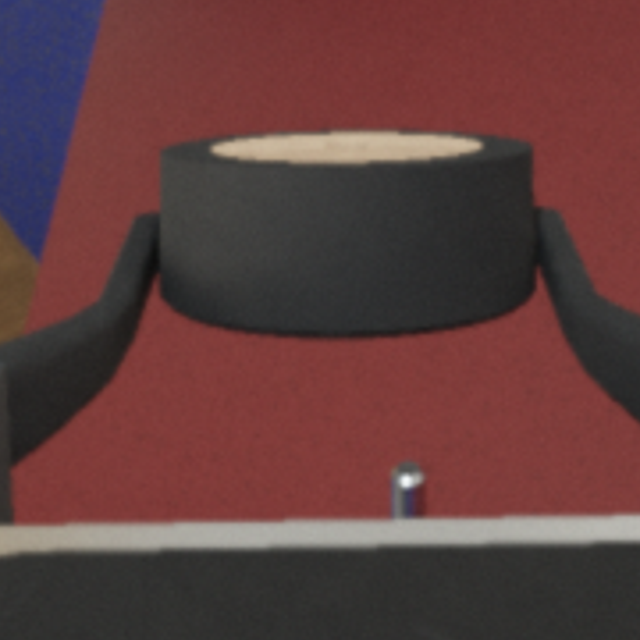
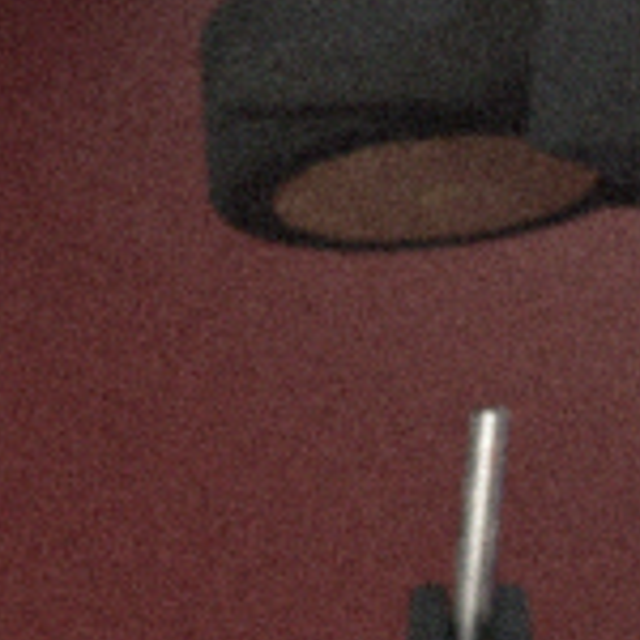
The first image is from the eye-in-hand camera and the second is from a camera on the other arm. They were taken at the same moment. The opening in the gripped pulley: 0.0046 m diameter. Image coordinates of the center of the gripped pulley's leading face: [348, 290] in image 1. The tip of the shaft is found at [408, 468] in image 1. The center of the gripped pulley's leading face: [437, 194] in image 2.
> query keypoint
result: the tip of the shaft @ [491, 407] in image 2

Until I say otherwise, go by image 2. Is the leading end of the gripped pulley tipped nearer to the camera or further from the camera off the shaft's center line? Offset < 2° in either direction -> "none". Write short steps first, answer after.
If it were straight, the gripped pulley would be seen about 98° from end-on
It's seen about 107° from end-on
Its rear end leans 107 - 98 = 9° further from the camera, so its leading end points nearer to the camera
So: nearer

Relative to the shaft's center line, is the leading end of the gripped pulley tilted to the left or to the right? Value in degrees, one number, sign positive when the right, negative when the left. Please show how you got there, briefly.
Leading end at [437, 194]
10 mm back along its center line: [424, 77]
If it were straight, that would be at [450, 71]
The difference has a component of 26.1 px to the left
At about 12.46 px/mm, that's 26.1 / 12.46 = 2.1 mm
Its rear end leans asin(2.1 / 10) = 12° that way, so its leading end points to the right
So: 12

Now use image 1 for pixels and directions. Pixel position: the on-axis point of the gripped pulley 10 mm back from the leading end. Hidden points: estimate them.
[347, 182]

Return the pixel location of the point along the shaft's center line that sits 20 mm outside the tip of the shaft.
[407, 267]

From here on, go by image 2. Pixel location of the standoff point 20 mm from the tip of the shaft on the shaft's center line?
[515, 158]

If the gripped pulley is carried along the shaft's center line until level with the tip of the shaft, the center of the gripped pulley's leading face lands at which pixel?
[415, 399]

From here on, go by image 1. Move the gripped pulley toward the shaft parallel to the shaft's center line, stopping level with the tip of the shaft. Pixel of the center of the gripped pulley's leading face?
[350, 447]

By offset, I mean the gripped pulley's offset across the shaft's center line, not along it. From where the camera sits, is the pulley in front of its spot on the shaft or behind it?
behind
